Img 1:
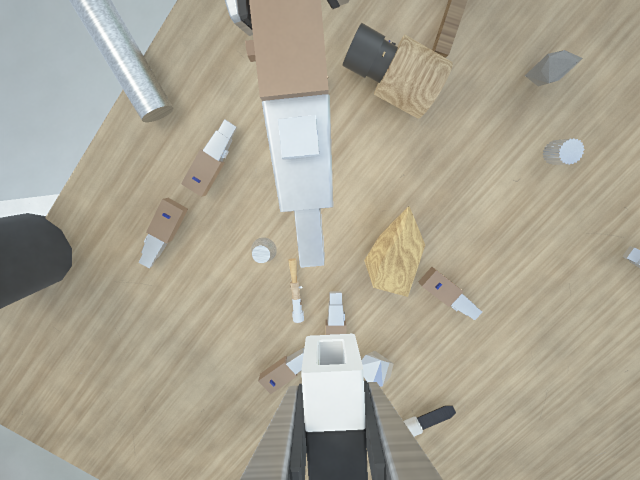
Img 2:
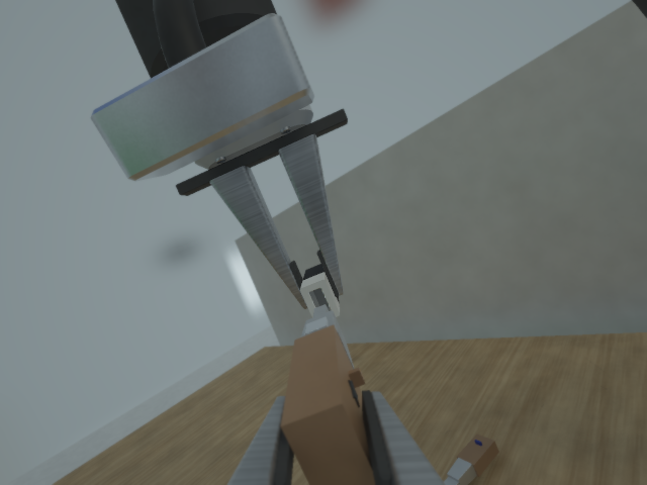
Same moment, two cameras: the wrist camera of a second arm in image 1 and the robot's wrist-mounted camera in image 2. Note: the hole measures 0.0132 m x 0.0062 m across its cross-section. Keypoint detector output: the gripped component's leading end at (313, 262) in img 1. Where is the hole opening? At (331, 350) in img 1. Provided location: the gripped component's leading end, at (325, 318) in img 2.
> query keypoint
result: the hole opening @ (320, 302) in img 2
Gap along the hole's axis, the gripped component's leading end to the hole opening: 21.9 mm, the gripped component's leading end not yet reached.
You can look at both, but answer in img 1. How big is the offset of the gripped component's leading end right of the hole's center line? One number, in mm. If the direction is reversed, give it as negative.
-3.0
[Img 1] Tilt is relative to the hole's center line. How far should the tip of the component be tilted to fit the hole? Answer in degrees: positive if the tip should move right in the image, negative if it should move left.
-2°
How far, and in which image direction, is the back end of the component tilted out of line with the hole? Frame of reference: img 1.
2° to the left
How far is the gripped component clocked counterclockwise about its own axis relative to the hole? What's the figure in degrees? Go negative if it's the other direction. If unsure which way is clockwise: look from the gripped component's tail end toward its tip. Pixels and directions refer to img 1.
-1
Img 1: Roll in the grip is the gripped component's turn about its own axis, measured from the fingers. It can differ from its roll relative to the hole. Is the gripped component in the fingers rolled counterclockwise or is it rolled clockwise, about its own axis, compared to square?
Counterclockwise
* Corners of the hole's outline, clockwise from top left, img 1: (318, 340), (342, 339), (345, 363), (317, 364)
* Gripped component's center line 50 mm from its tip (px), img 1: (291, 37)
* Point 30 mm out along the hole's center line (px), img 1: (324, 227)
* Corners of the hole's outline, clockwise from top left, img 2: (308, 292), (320, 288), (331, 311), (319, 316)
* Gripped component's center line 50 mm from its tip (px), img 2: (328, 391)
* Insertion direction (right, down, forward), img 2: [0.02, -0.19, 0.98]
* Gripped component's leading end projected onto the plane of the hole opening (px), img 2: (325, 300)
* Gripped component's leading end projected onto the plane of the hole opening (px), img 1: (318, 350)
